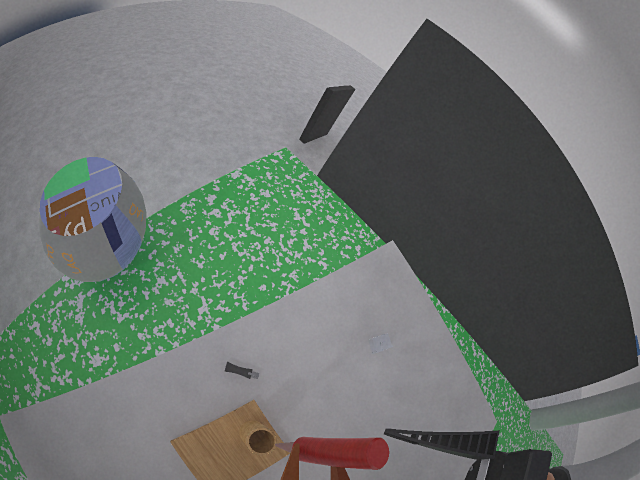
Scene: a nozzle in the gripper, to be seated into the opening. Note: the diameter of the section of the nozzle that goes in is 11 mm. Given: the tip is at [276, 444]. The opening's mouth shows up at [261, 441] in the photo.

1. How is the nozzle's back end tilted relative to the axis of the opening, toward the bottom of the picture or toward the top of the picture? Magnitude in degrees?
up, 7°

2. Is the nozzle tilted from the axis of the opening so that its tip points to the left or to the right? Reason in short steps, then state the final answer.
Tip at [276, 444]
50 mm back along its center line: [324, 451]
If it were straight, that would be at [303, 464]
The difference has a component of 23.7 px to the right
At about 1.72 px/mm, that's 23.7 / 1.72 = 13.8 mm
Its back end leans asin(13.8 / 50) = 16° that way, so its tip points to the left
Final answer: left
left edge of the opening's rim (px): [248, 441]
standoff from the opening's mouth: 2.8 mm
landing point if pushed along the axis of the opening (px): [275, 444]
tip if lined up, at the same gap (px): [262, 442]
